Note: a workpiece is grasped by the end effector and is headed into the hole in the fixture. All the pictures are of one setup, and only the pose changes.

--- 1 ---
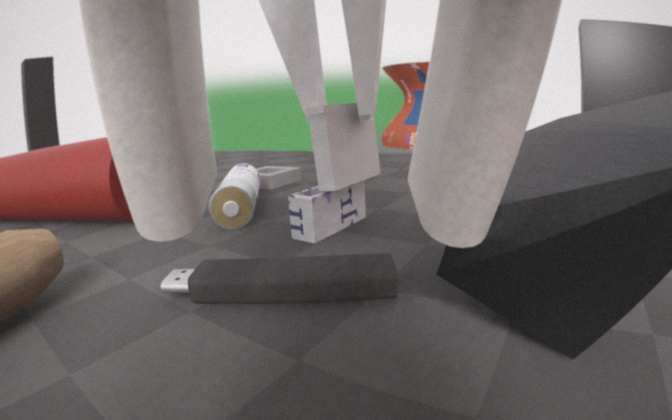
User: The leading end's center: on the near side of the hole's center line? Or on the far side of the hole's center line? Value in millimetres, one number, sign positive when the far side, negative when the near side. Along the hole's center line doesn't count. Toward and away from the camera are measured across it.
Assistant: 0.1

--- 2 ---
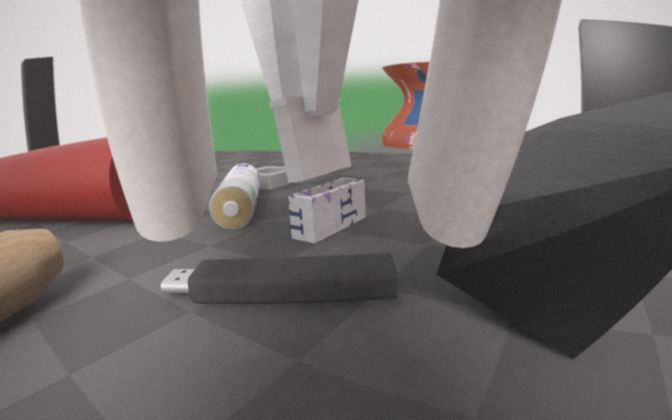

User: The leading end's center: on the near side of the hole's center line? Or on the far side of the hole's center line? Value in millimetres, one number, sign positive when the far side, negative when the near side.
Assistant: 1.1

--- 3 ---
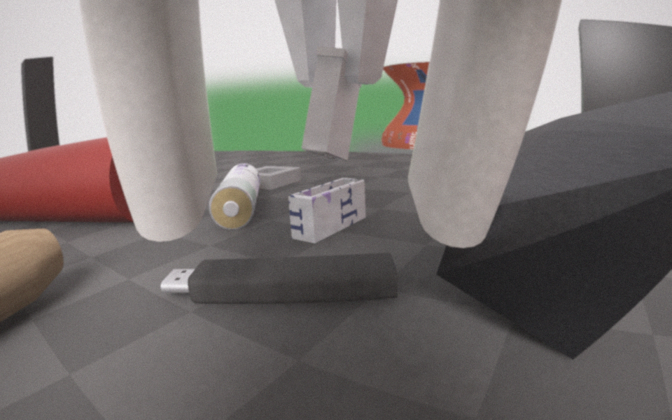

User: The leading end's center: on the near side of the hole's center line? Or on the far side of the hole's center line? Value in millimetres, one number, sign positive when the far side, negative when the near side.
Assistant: -18.1

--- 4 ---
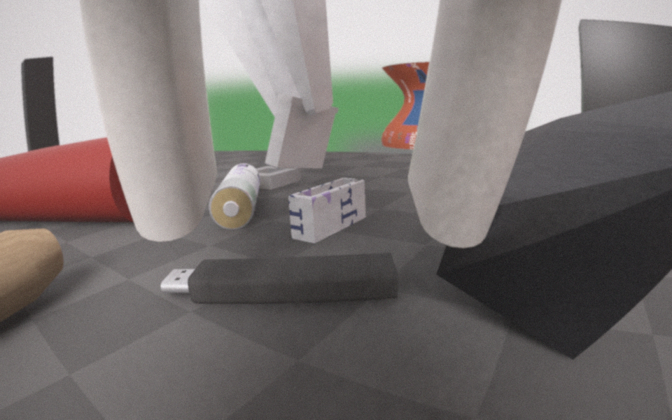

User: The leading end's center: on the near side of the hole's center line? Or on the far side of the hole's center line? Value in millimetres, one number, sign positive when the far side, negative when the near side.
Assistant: 19.6

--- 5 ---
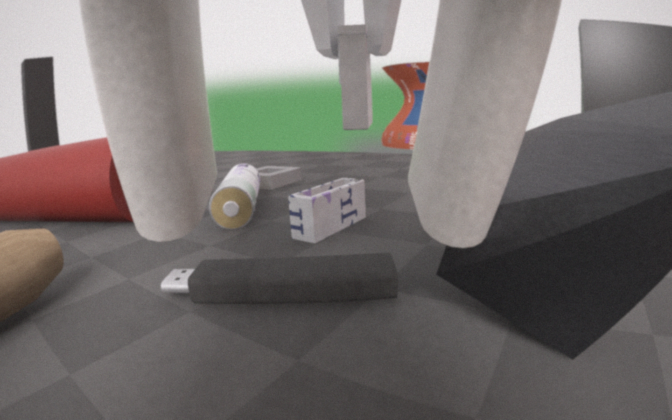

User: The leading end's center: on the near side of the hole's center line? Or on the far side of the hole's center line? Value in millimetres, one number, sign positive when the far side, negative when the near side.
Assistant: -14.6

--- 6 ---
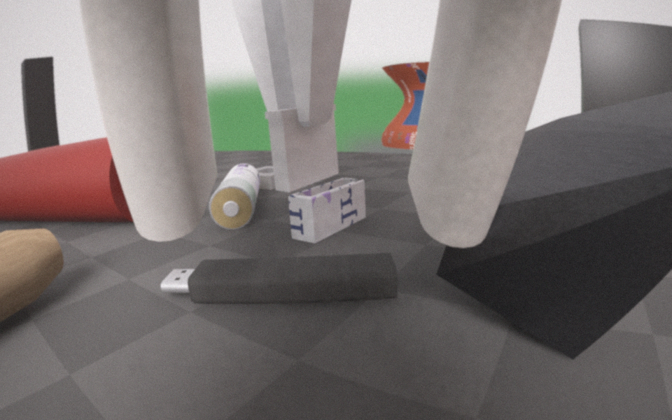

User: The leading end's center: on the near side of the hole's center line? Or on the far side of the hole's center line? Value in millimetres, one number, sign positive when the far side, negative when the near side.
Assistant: 5.4

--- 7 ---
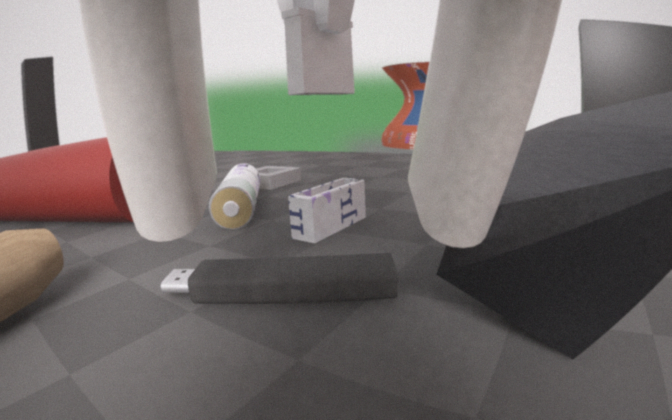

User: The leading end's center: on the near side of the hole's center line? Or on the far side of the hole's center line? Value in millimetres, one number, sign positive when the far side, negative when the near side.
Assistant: 0.0

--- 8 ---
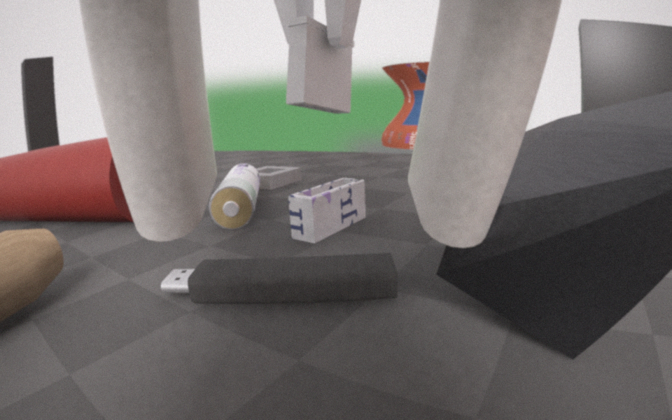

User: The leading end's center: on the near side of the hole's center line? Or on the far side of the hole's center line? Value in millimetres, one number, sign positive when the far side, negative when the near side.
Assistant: -2.9
